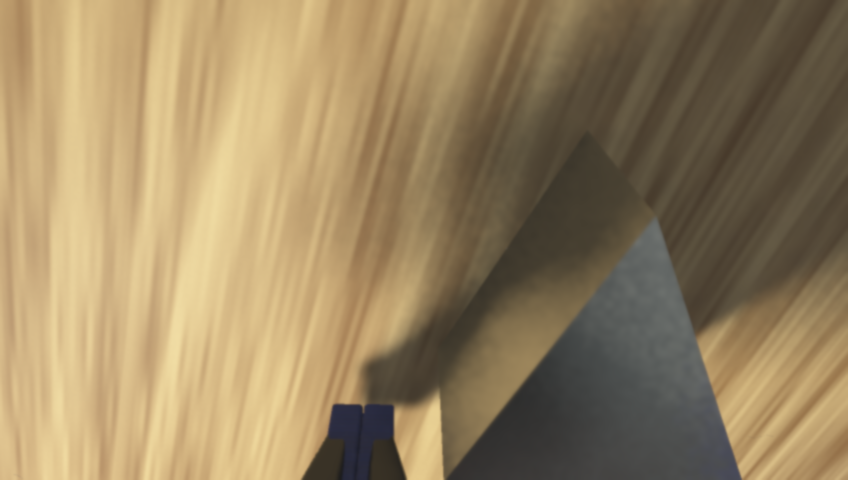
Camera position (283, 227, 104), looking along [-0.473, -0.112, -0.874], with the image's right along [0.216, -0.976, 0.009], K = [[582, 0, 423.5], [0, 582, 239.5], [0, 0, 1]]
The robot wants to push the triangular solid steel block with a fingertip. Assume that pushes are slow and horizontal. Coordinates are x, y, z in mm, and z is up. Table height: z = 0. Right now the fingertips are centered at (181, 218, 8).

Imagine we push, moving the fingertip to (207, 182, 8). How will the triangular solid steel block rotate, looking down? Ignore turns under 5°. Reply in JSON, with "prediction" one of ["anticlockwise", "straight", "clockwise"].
{"prediction": "straight"}

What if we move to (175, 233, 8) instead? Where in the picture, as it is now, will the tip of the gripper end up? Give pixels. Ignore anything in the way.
(295, 432)
